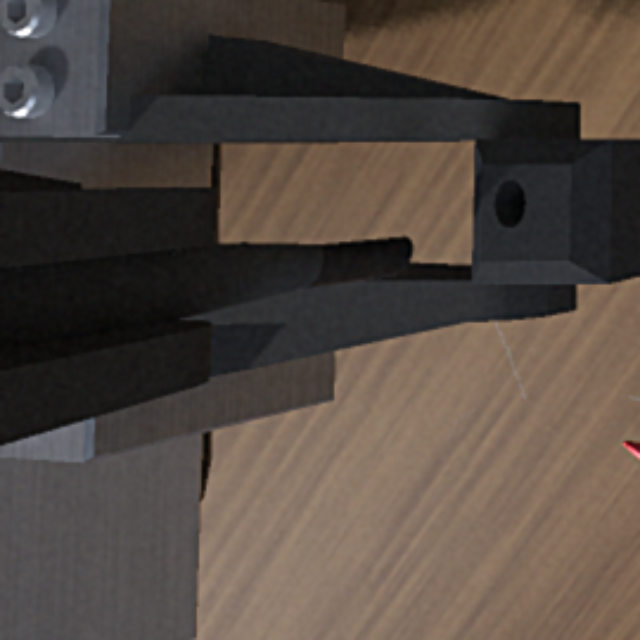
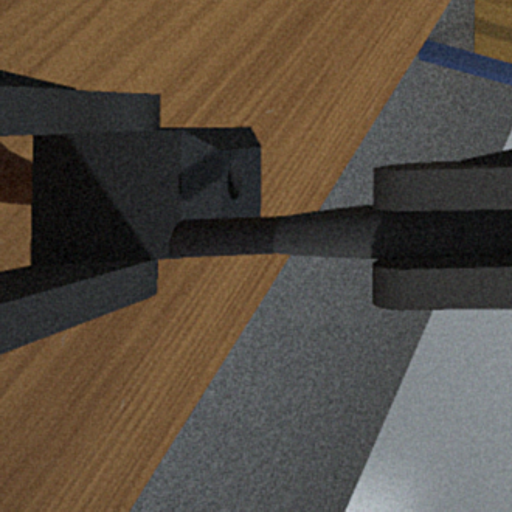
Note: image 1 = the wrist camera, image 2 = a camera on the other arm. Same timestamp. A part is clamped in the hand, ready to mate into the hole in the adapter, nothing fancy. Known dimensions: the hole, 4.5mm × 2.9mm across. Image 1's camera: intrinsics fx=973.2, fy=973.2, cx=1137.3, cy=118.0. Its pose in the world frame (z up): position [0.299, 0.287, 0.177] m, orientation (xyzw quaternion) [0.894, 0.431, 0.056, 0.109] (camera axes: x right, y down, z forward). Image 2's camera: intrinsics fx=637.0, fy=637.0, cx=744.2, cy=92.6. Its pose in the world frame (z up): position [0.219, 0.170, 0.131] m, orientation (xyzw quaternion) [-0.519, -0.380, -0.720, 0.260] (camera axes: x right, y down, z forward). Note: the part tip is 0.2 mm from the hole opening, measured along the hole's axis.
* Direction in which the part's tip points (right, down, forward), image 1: [0.04, 0.05, 1.00]
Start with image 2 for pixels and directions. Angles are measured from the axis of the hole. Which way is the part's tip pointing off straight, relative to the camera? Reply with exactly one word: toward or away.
away
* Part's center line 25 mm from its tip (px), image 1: (101, 291)
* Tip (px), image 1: (399, 256)
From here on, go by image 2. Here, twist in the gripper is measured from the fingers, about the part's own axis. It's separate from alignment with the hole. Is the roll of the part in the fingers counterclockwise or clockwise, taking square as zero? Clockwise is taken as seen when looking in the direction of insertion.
Clockwise
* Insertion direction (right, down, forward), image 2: [-0.98, 0.00, -0.19]
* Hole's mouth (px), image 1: (510, 203)
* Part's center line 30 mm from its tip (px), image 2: (488, 226)
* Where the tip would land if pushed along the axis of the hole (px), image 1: (401, 255)
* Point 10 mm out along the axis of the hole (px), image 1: (432, 209)
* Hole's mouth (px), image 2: (234, 180)
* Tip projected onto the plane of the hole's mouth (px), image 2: (175, 238)
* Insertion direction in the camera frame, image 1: [-0.01, 0.04, 1.00]
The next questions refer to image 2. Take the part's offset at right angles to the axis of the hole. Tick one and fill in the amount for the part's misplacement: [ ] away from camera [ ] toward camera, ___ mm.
Toward camera, 9.2 mm
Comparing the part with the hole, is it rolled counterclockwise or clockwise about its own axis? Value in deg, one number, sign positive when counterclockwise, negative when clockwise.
-26
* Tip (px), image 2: (178, 238)
